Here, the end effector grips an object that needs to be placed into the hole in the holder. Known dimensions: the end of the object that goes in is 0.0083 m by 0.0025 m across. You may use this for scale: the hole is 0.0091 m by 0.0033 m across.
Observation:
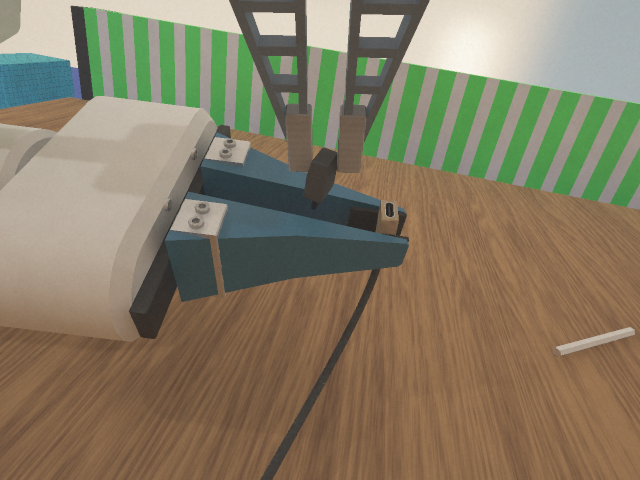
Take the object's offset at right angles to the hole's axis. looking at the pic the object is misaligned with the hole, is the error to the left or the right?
to the left
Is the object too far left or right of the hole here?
left
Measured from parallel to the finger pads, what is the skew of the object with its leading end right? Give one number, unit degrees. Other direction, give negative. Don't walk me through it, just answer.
-8
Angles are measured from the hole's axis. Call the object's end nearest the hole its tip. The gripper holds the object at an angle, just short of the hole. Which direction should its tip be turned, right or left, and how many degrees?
Right, 7 degrees
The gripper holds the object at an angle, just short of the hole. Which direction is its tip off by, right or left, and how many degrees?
Left, 7 degrees
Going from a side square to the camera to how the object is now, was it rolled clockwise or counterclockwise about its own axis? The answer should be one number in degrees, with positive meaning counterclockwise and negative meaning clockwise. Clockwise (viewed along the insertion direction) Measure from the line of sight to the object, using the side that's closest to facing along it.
-16
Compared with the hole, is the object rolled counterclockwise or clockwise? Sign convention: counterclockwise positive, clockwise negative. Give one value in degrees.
-18
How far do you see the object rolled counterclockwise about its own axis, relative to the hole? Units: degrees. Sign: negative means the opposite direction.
-18
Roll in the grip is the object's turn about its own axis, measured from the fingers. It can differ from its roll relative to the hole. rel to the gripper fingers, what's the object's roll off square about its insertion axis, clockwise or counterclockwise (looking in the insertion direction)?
clockwise
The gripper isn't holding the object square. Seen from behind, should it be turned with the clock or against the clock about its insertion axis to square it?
It should be turned against the clock.
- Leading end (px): (316, 204)
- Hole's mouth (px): (389, 209)
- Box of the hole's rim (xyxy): [385, 202, 393, 217]
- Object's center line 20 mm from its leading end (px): (323, 165)
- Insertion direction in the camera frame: [-0.02, 0.69, 0.72]
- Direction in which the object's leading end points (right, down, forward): [-0.15, 0.68, 0.72]
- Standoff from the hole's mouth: 0.4 mm
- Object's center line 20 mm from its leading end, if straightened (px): (316, 164)
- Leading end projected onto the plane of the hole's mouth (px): (316, 204)
